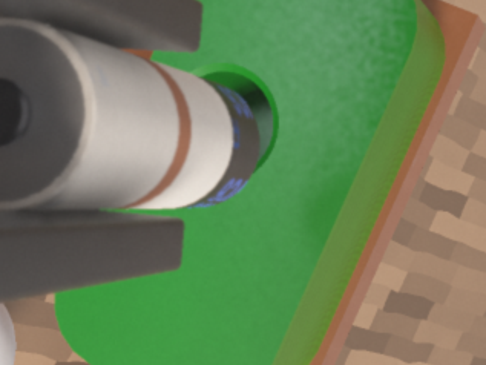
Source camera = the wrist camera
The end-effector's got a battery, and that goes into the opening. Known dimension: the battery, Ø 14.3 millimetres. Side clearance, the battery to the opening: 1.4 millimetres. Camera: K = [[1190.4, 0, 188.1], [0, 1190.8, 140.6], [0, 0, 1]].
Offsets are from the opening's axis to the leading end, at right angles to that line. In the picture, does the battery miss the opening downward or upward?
It misses downward in the picture.
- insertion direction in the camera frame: [0.32, 0.05, 0.95]
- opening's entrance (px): (219, 123)
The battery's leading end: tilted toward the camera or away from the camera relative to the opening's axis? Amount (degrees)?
away, 1 degree
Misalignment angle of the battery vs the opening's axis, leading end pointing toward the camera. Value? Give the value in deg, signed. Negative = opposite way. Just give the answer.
-1
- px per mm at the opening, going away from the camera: 6.0
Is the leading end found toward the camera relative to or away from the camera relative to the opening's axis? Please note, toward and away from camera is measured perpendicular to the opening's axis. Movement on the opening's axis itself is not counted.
toward
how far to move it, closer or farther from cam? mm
farther, 15.2 mm
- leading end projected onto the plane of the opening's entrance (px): (306, 161)
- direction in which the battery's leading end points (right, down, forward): [0.29, 0.05, 0.95]
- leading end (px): (199, 143)
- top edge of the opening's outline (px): (229, 71)
